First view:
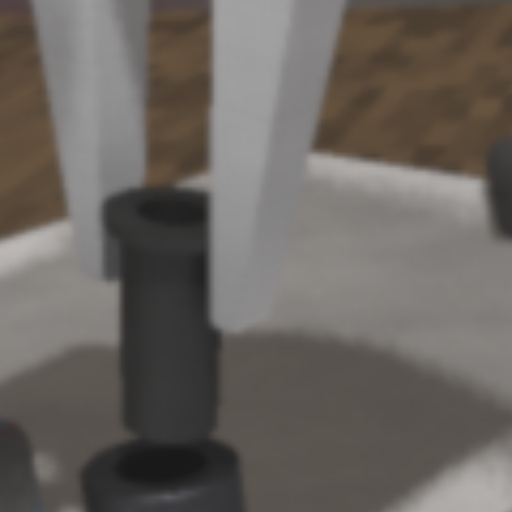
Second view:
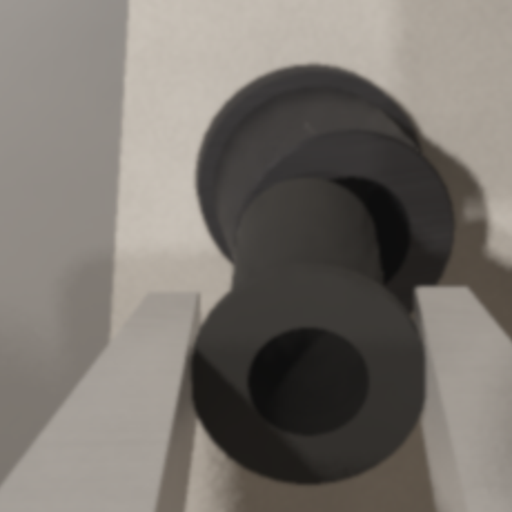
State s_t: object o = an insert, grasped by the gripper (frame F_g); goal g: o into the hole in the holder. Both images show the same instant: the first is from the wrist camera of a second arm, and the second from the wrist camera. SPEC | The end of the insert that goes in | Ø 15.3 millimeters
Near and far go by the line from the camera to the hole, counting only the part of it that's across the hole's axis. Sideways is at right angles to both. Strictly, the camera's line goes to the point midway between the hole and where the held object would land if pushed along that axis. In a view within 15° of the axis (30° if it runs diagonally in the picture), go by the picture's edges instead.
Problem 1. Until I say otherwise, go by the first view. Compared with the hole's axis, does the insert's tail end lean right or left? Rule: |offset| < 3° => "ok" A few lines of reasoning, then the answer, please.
Tip at [169, 420]
30 mm back along its center line: [172, 231]
If it were straight, that would be at [143, 224]
The difference has a component of 28.2 px right
At about 6.85 px/mm, that's 28.2 / 6.85 = 4.1 mm
Its tail end leans asin(4.1 / 30) = 8° that way, so its tip points left
Answer: right
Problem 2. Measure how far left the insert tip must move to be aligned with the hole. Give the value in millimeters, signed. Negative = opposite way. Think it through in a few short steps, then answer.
Tip at [169, 420], hole at [160, 464]
Gap along the axis ≈ 10.0 mm
Pushed straight in, it lands at [177, 480]
Its miss has a component of 15.2 px right
Scale that way ≈ 6.15 px/mm
Offset = 15.2 / 6.15 = 2.5 mm
Answer: +2.5
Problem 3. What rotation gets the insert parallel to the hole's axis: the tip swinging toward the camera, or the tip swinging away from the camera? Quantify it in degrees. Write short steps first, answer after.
If it were straight, the insert would be seen about 69° from end-on
It's seen about 63° from end-on
Its tail end leans 69 - 63 = 6° toward the camera, so its tip points away from the camera
Answer: toward, 6°
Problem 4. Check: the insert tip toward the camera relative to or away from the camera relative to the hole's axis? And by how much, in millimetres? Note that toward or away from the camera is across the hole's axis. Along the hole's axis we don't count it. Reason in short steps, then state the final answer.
The first view: tip at [169, 420], hole at [160, 464]
The second view: tip at [306, 244], hole at [346, 239]
Let g be the gap along the axis, d the offset away from the first view's camera, and s the offset to the right in the first view
s ≈ 2.5 mm
In the first view it looks 6.5 mm out along the axis: 0.93 g + 0.38 d = 6.5
In the second view it looks -1.9 mm out along the axis: 0.4 g + 0.89 d + 0.2 s = -1.9
Solving: g = 9.9 mm, d = -7.2 mm
Answer: toward, 7.2 mm
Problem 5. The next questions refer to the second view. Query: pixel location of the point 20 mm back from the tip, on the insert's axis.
[307, 320]
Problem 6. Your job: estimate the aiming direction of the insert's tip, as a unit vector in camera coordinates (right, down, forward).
[0.03, -0.40, 0.92]
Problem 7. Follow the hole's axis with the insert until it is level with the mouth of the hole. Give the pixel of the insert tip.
[290, 214]
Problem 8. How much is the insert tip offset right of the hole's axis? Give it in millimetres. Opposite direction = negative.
-4.2
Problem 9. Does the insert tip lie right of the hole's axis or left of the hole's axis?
left
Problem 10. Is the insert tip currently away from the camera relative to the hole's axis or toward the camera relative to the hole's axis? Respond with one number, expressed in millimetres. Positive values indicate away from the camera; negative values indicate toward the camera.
-6.3
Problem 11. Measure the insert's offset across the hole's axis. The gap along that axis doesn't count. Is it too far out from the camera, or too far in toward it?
Too far in toward the camera, 6.3 mm.
